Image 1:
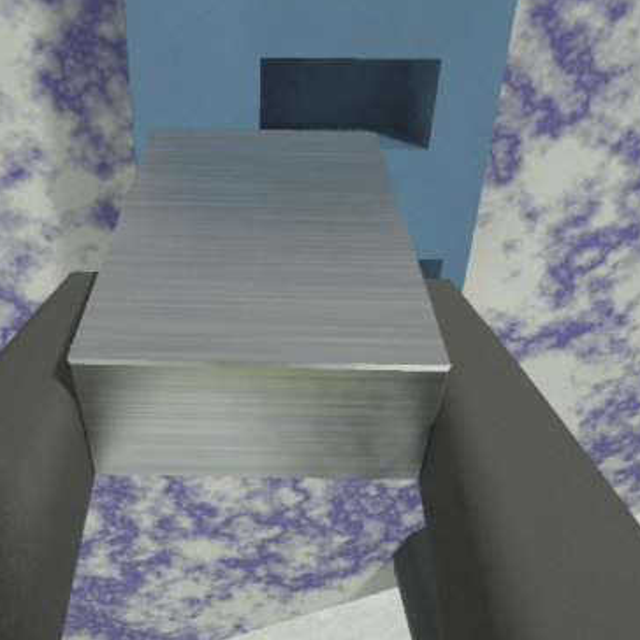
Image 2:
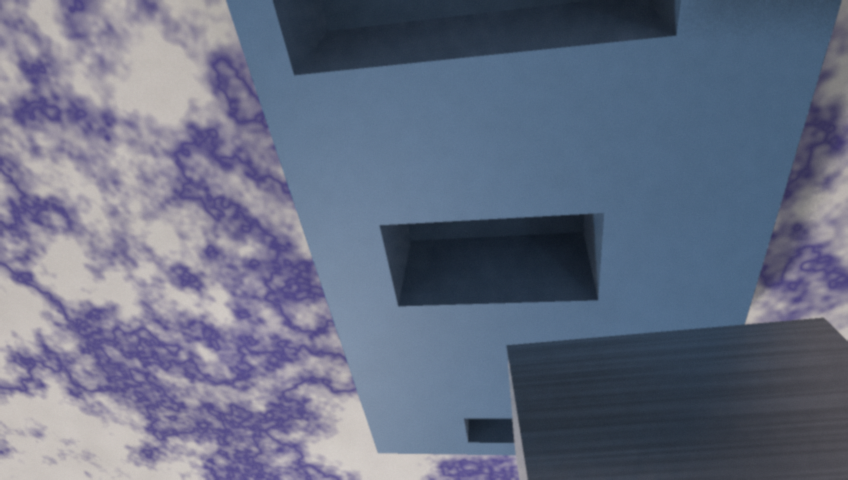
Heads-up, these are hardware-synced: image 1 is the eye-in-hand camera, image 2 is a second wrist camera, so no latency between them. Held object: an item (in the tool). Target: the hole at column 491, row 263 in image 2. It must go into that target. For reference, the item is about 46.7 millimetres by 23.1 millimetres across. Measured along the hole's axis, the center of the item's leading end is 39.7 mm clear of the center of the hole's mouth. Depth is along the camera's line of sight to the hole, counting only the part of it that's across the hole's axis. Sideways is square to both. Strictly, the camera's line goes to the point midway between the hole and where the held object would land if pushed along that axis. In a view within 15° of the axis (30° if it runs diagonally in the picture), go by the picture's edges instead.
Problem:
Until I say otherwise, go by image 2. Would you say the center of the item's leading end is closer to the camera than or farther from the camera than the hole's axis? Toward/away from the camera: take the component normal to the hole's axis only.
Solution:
closer
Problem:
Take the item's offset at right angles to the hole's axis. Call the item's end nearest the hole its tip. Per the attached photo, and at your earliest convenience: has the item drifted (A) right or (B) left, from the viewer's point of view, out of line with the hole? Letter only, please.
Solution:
A
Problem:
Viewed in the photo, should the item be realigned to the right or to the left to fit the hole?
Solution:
Left
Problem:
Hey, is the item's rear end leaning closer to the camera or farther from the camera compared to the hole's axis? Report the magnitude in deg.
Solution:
8.3° closer
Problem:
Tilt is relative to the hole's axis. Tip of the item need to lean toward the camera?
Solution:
Yes
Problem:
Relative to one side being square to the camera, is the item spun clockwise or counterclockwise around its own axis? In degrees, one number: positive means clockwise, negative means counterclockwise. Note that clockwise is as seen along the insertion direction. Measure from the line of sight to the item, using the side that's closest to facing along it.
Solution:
21.6
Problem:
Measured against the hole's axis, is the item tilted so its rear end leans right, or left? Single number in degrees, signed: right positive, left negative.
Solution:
6.0
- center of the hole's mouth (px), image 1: [348, 105]
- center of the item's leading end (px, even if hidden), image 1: [263, 177]
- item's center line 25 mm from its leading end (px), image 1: [262, 242]
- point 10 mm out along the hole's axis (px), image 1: [356, 115]
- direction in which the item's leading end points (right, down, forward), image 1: [0.01, -0.58, 0.82]
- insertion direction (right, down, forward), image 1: [-0.09, -0.44, 0.89]
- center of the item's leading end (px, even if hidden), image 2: [655, 386]
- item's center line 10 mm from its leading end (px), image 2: [678, 435]
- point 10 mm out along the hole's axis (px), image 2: [491, 293]
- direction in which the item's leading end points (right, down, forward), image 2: [0.03, -0.47, 0.88]
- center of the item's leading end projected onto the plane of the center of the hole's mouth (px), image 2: [613, 238]
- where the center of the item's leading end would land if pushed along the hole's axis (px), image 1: [251, 126]
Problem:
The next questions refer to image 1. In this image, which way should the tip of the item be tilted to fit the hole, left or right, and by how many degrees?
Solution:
Left, 8.8 degrees
